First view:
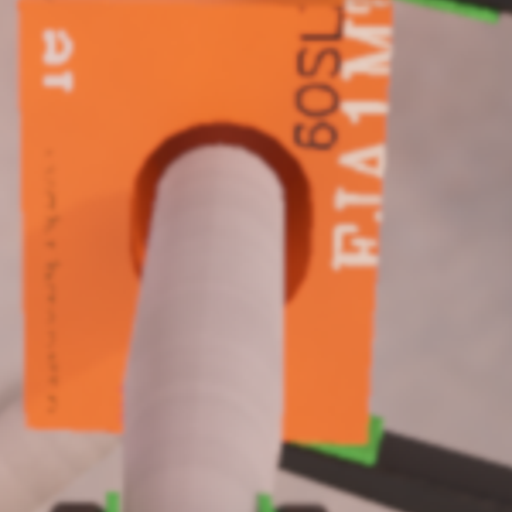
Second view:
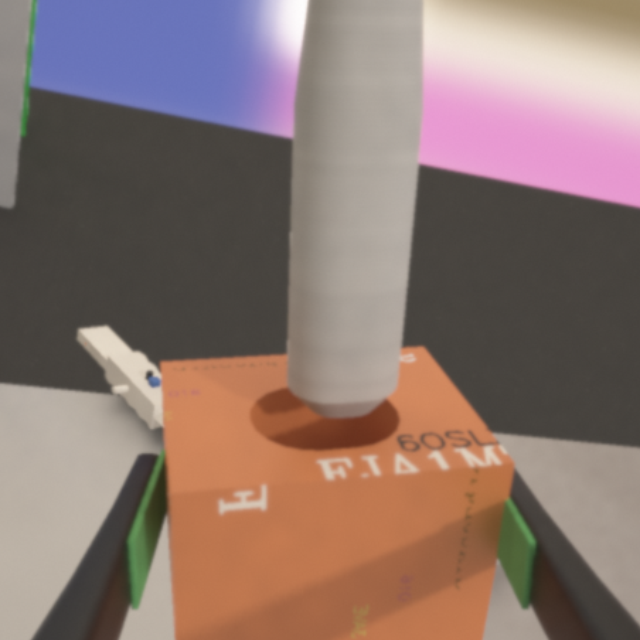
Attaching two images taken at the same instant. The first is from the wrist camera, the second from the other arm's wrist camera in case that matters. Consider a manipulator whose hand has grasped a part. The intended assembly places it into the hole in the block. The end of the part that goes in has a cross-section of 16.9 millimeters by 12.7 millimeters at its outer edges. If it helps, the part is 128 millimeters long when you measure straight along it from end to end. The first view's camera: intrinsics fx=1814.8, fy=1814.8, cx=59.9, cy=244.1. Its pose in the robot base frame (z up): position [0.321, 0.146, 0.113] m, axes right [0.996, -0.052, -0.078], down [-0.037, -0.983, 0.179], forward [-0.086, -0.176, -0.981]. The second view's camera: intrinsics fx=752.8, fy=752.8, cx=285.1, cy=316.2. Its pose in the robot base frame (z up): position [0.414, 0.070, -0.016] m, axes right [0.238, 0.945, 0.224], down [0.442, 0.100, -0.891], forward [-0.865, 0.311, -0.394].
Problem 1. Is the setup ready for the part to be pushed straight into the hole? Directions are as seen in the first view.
No. Shift the part 2 mm away from the camera. Then slide it straight in.

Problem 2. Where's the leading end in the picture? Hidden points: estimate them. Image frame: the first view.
(220,211)

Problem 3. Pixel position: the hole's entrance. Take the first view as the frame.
(220,228)

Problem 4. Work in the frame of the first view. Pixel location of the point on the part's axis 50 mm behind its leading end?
(199,441)

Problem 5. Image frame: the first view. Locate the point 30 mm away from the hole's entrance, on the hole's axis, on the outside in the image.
(210,348)

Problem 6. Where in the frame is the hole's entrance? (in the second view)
(324,414)

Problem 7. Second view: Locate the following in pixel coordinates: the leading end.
(340,404)

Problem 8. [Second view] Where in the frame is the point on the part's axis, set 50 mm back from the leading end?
(361,63)

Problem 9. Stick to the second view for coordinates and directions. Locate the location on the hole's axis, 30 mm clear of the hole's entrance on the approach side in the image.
(335,227)

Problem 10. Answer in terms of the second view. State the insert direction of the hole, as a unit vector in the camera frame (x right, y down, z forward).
[-0.03, 0.91, 0.41]

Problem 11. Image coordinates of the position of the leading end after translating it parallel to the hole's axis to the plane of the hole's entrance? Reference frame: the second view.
(339,413)

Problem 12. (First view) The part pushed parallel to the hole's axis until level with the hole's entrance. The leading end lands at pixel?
(220,206)

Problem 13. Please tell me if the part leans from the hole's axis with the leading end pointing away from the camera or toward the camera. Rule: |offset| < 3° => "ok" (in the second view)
ok
